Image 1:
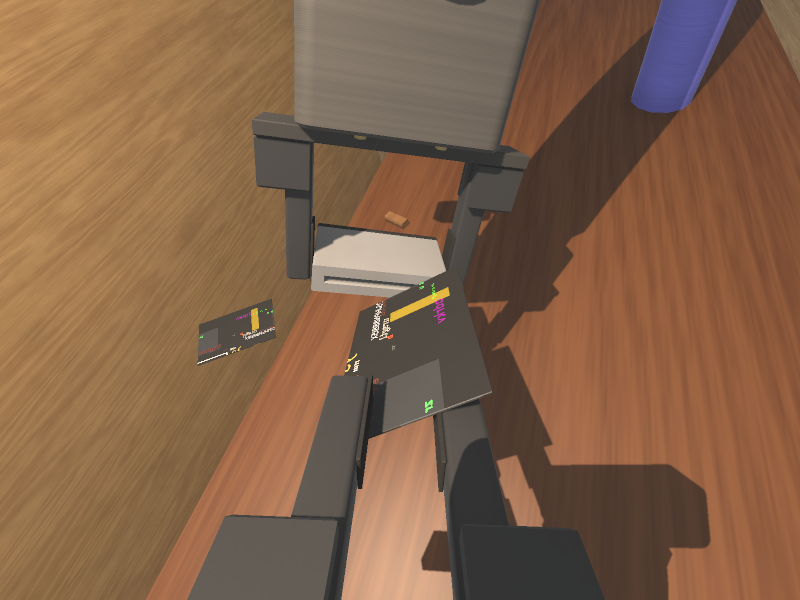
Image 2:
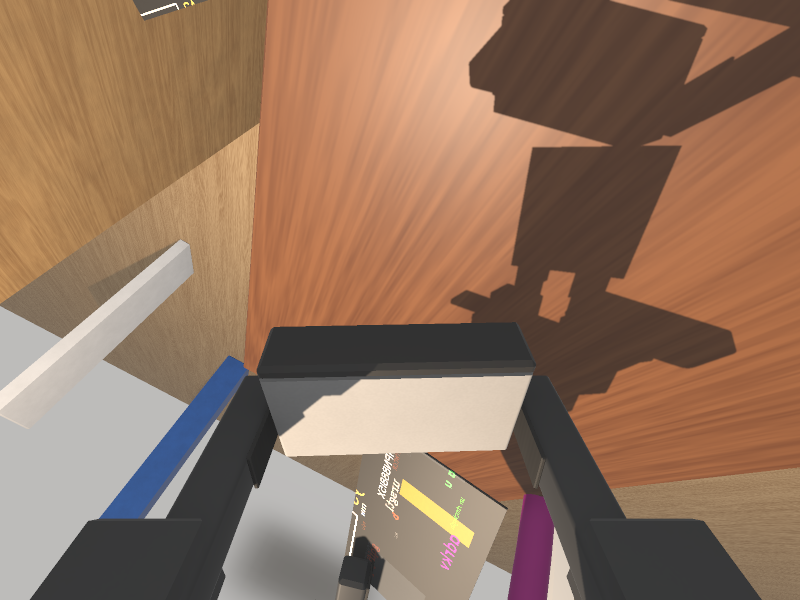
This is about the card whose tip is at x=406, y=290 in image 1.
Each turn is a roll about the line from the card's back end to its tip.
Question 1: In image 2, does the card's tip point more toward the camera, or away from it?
Toward
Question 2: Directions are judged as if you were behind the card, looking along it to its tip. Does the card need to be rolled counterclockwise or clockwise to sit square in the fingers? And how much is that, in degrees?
29° clockwise
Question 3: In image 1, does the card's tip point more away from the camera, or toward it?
Away
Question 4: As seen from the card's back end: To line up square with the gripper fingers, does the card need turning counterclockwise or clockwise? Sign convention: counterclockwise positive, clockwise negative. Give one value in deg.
-29
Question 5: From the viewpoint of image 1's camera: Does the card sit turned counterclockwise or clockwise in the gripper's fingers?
Counterclockwise
